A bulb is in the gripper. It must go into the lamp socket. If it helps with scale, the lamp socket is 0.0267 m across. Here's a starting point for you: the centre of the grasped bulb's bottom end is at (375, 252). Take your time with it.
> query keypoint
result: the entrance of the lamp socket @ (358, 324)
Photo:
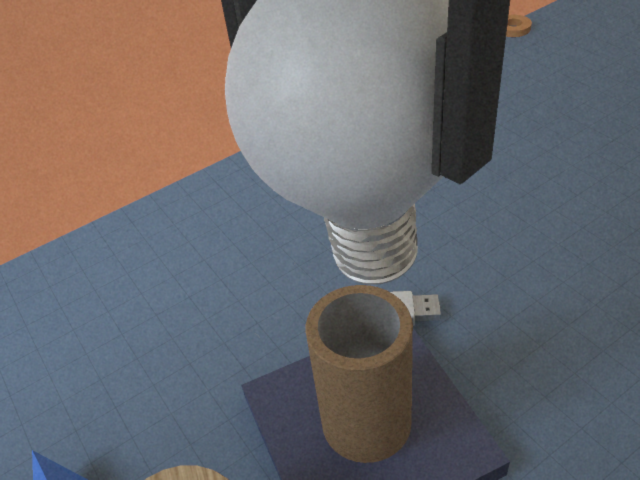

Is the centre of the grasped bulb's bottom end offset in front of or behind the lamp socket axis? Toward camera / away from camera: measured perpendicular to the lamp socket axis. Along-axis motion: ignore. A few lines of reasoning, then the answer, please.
Leading end at (375, 252), lamp socket at (358, 324)
Gap along the axis ≈ 26.6 mm
Pushed straight in, it lands at (378, 308)
Its miss has a component of 14.5 px away from the viewer
Scale that way ≈ 2.39 px/mm
Offset = 14.5 / 2.39 = 6.1 mm
So: Behind

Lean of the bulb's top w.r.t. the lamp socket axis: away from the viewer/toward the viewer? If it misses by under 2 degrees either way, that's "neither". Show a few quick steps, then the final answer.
Leading end at (375, 252)
50 mm back along its center line: (356, 124)
If it were straight, that would be at (369, 111)
The difference has a component of 11.0 px toward the viewer
At about 2.3 px/mm, that's 11.0 / 2.3 = 4.8 mm
Its top leans asin(4.8 / 50) = 6° that way, so its leading end points away from the viewer
So: Toward

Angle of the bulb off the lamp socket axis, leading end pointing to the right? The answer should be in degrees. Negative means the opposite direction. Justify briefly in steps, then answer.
Leading end at (375, 252)
50 mm back along its center line: (356, 124)
If it were straight, that would be at (369, 111)
The difference has a component of 14.3 px to the left
At about 4.09 px/mm, that's 14.3 / 4.09 = 3.5 mm
Its top leans asin(3.5 / 50) = 4° that way, so its leading end points to the right
So: 4

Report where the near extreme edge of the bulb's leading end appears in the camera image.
(378, 283)

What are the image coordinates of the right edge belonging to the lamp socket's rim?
(399, 322)

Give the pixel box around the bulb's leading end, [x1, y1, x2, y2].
[337, 223, 415, 284]

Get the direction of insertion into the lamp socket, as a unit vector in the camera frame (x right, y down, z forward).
[0.09, 0.71, 0.70]

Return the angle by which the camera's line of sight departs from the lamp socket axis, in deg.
38 degrees

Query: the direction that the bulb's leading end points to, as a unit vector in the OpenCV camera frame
[0.16, 0.63, 0.76]
